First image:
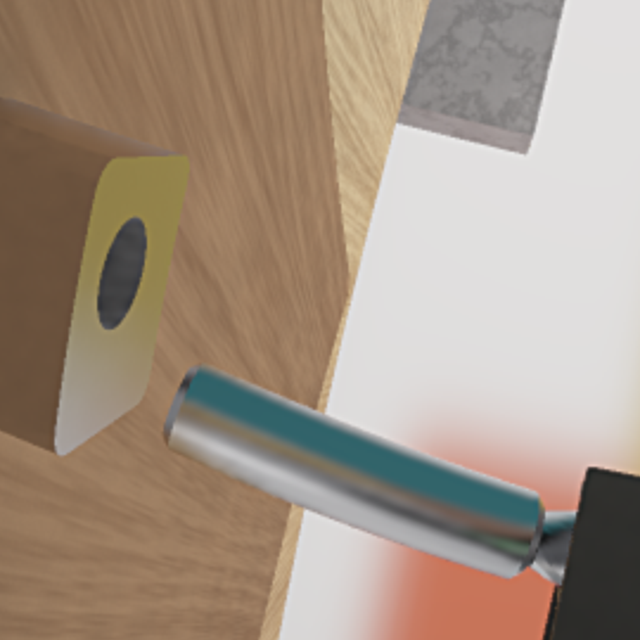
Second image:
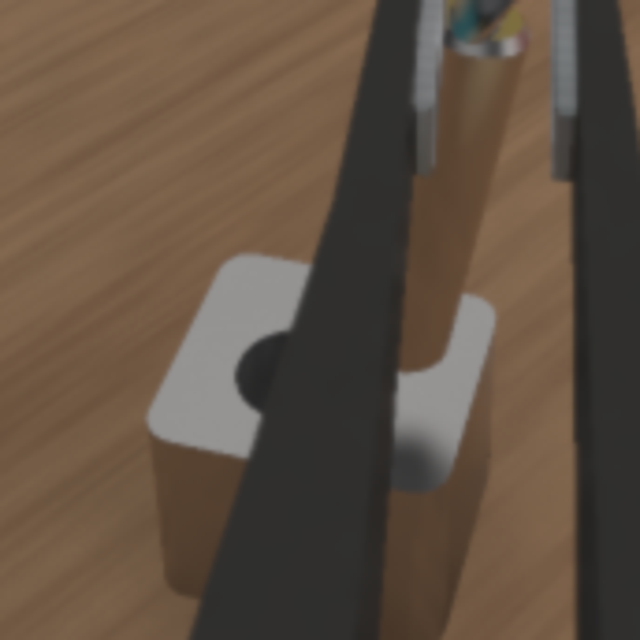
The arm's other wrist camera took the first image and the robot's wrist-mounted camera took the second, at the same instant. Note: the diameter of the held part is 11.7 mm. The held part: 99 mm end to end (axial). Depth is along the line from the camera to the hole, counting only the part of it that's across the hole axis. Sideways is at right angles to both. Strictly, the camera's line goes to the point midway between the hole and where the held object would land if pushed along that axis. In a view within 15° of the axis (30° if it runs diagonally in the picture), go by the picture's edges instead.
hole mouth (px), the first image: (122, 273)
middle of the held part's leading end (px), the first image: (177, 401)
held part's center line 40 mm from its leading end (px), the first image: (494, 526)
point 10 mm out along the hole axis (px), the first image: (198, 298)
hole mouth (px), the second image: (295, 373)
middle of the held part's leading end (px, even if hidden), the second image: (395, 342)
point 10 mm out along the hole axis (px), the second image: (292, 311)
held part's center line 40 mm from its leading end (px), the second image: (467, 51)
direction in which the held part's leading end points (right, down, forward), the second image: [-0.19, 0.86, 0.48]
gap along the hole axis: 10.2 mm
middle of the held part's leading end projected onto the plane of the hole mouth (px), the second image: (395, 405)
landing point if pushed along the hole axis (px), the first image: (100, 374)

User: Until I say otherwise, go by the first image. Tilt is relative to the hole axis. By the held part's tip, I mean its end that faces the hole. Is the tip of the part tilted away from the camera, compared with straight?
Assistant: No

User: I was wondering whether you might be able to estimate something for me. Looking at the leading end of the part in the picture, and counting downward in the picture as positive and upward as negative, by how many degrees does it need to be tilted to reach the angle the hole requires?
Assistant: +7.5°

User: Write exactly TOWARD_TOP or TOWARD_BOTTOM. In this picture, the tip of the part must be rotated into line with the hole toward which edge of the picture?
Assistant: TOWARD_BOTTOM

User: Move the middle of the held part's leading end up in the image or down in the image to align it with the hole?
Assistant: up

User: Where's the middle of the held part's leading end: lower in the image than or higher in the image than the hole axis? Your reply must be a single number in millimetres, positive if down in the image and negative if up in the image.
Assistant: +12.6

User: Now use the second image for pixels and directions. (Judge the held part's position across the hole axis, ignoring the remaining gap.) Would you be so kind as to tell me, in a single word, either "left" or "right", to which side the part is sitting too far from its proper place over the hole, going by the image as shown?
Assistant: right

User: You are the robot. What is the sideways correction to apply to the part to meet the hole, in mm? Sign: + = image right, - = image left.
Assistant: -11.6 mm
